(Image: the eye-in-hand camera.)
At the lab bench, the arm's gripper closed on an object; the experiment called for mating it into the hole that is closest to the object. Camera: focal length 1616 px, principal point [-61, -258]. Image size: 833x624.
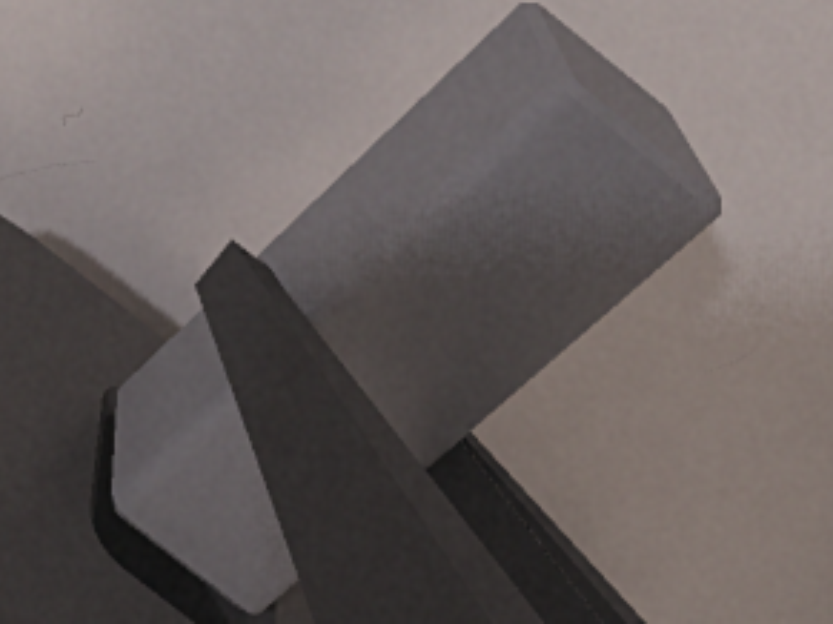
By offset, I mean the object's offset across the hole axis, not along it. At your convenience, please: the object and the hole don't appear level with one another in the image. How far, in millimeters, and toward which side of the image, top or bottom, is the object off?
Toward the top, 1 mm
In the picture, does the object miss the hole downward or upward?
It misses upward in the picture.
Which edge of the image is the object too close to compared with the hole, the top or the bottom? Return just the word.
top
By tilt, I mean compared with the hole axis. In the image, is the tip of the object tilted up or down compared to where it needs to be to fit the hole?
down
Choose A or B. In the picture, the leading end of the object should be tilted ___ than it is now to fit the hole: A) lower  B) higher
B
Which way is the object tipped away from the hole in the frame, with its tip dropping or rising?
dropping
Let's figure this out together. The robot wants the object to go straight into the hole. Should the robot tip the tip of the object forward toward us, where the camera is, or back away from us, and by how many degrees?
Back away from us, 3 degrees.
